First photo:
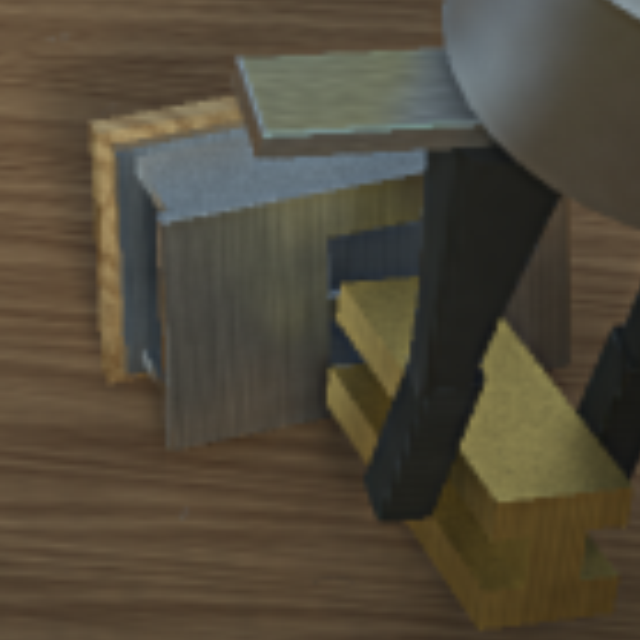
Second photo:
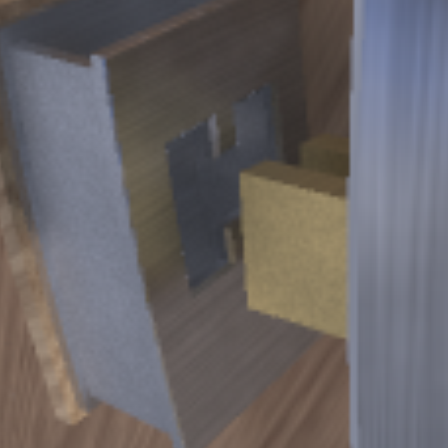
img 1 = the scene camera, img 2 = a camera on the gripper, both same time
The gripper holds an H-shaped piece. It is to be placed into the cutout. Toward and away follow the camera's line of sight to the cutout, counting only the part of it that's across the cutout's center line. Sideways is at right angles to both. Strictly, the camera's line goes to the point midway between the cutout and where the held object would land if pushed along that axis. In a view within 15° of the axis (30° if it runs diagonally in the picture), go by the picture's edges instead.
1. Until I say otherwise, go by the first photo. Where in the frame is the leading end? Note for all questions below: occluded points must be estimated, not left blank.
(396, 337)
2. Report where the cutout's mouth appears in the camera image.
(405, 293)
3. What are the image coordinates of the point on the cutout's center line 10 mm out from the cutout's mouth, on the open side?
(424, 320)
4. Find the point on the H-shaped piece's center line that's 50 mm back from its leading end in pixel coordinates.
(505, 487)
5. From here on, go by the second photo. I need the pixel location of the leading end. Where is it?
(286, 217)
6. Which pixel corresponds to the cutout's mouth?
(233, 187)
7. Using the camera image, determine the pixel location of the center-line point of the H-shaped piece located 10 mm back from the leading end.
(332, 230)
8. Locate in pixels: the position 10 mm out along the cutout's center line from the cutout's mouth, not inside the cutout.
(277, 200)
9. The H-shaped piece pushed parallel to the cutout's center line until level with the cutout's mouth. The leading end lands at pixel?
(247, 205)
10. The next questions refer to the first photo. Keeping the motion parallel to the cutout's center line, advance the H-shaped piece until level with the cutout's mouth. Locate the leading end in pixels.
(378, 312)
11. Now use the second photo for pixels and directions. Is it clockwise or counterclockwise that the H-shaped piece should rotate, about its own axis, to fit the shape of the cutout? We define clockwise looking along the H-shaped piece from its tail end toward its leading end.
counterclockwise
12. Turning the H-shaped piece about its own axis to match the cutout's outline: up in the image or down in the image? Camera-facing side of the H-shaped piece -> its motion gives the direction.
down
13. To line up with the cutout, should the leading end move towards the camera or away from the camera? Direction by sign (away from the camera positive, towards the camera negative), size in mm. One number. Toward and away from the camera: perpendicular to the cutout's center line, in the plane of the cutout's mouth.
-5
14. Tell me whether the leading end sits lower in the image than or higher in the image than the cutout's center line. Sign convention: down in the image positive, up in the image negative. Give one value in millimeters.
3
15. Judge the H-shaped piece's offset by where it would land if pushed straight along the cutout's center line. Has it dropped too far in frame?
Yes
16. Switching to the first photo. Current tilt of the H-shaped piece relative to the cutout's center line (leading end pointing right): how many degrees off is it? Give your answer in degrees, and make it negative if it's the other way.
0
